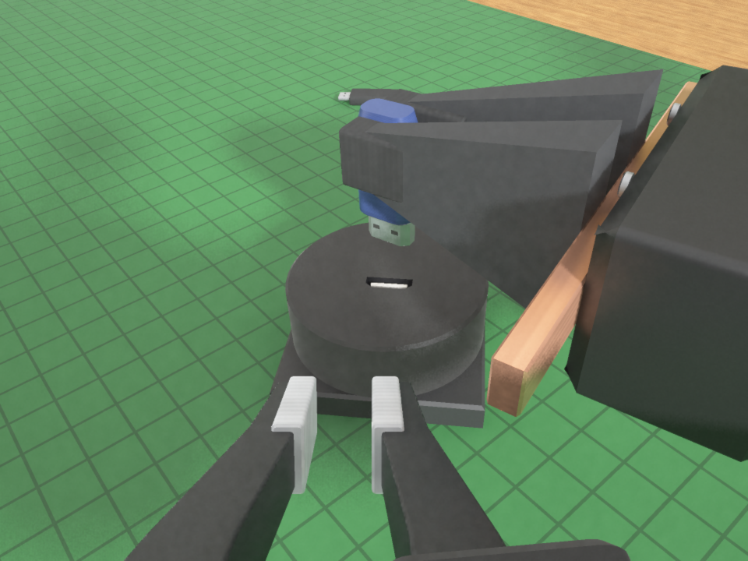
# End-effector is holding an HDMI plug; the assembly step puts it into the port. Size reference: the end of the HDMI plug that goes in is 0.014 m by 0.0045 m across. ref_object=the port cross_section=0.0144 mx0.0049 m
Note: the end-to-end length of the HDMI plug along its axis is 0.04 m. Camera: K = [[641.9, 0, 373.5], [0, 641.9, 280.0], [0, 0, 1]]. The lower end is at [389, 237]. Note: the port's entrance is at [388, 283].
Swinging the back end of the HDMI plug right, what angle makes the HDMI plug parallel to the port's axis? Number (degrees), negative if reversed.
0
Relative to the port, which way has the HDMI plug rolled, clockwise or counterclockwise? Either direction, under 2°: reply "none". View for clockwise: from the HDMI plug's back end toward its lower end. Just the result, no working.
Clockwise
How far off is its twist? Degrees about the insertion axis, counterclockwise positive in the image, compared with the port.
-26
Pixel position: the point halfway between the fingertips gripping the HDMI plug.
[371, 135]
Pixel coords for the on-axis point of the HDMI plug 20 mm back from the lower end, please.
[388, 177]
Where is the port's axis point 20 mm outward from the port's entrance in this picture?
[387, 229]
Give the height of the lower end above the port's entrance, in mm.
17.4
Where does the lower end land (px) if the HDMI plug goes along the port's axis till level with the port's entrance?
[390, 283]
